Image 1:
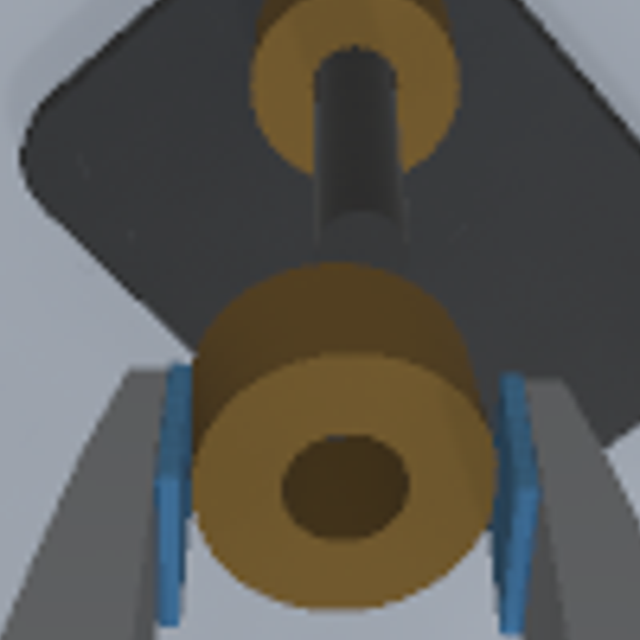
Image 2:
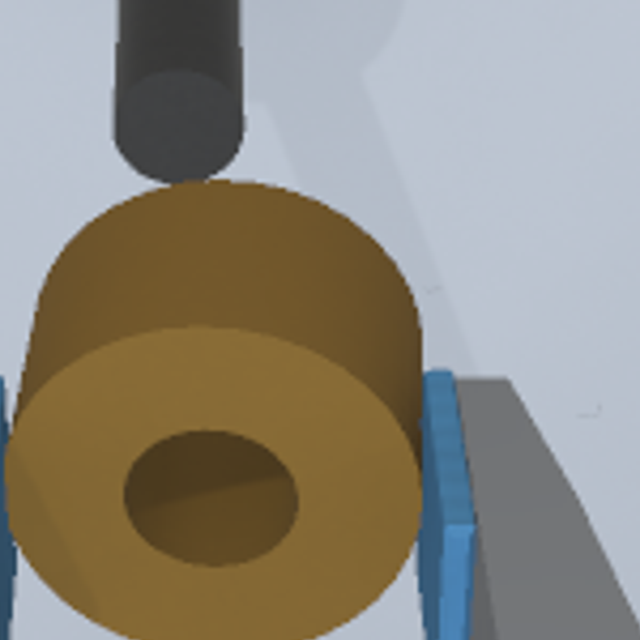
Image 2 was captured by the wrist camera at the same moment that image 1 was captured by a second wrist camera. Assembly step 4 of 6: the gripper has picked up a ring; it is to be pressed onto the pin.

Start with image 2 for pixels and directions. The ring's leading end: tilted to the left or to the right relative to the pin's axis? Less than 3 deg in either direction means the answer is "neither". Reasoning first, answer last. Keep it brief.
Leading end at x=227, y=343
10 mm back along its center line: x=217, y=440
If it were straight, that would be at x=229, y=441
The difference has a component of 12.3 px to the left
At about 16.78 px/mm, that's 12.3 / 16.78 = 0.7 mm
Its back end leans asin(0.7 / 10) = 4° that way, so its leading end points to the right
Answer: Right
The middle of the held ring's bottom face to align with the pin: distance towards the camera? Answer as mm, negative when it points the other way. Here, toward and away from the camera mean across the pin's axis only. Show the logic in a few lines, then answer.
Image 2: leading end at x=227, y=343, pin at x=178, y=128
Image 1: leading end at x=330, y=389, pin at x=361, y=254
Let g be the gap along the axis, d the offset away from image 2's camera, and s the offset to the right in image 2
s ≈ 3.2 mm
In image 2 it looks 13.3 mm out along the axis: 0.51 g + 0.86 d - 0.01 s = 13.3
In image 1 it looks 11.4 mm out along the axis: 0.44 g - 0.89 d - 0.08 s = 11.4
Solving: g = 26.3 mm, d = -0.1 mm
Answer: -0.1
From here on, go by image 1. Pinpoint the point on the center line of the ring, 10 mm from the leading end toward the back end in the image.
x=339, y=450
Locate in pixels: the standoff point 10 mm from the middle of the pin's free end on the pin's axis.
x=363, y=302
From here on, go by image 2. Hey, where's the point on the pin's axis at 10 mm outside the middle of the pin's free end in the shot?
x=177, y=204
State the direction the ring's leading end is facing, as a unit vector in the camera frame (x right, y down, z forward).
[0.08, -0.62, 0.78]
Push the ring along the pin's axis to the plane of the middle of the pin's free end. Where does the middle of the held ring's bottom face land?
x=223, y=127
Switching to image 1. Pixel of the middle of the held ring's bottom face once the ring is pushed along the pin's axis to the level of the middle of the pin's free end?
x=329, y=253
